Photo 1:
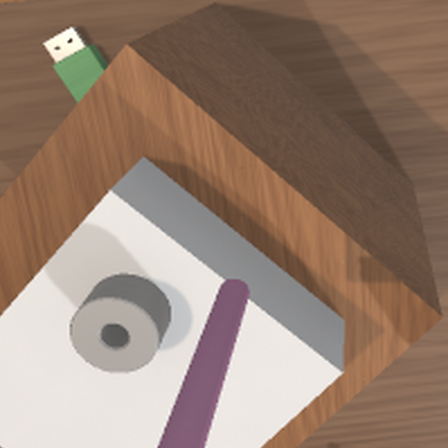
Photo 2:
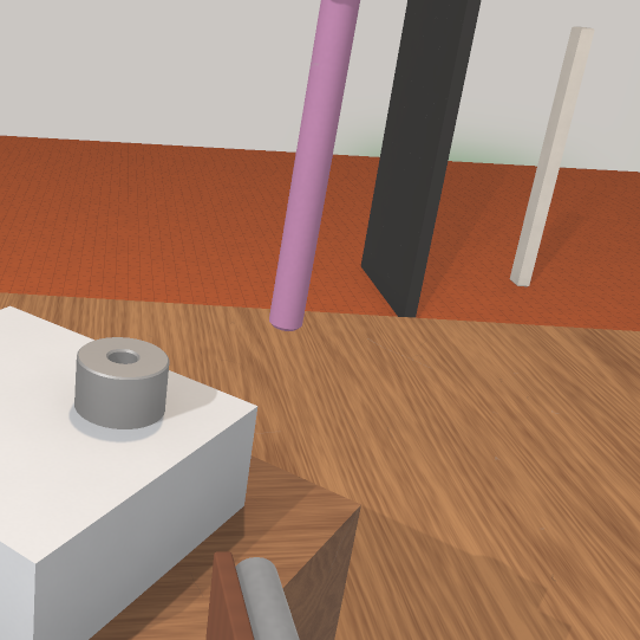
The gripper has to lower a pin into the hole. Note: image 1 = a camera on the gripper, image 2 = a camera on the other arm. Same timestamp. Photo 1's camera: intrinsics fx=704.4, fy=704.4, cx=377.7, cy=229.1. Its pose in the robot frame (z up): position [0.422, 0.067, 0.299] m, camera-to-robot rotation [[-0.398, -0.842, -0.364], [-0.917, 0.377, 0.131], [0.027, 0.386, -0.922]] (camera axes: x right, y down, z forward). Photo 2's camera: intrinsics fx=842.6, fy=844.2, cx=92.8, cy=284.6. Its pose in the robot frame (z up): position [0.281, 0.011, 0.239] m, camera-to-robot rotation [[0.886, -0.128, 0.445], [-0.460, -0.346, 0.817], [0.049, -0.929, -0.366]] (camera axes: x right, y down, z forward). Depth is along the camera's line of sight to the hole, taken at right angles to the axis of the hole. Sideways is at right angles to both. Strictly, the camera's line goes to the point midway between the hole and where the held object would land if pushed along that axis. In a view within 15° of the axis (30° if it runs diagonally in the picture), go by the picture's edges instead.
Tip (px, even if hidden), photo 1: (235, 290)
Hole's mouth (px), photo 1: (114, 337)
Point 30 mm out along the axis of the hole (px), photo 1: (63, 419)
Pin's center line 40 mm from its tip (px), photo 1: (190, 422)
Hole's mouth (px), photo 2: (123, 356)
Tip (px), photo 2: (284, 326)
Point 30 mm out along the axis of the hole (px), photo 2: (132, 224)
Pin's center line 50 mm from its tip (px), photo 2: (336, 26)
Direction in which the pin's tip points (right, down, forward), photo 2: [-0.07, 0.93, 0.37]
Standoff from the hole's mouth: 22.7 mm
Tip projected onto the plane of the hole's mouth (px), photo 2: (268, 438)
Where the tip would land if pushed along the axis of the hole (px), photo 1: (251, 242)

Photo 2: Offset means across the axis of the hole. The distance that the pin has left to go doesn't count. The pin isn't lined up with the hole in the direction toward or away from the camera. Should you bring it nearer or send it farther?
Farther

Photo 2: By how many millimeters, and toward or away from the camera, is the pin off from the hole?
27.1 mm toward the camera.

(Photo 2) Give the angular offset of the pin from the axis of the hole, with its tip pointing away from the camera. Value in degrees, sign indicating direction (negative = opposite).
0

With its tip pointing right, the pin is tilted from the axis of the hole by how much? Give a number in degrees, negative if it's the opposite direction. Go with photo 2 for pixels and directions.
-1

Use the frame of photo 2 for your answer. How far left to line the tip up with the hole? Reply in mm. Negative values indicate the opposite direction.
30.2

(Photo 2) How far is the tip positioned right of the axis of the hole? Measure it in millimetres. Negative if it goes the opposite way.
30.2
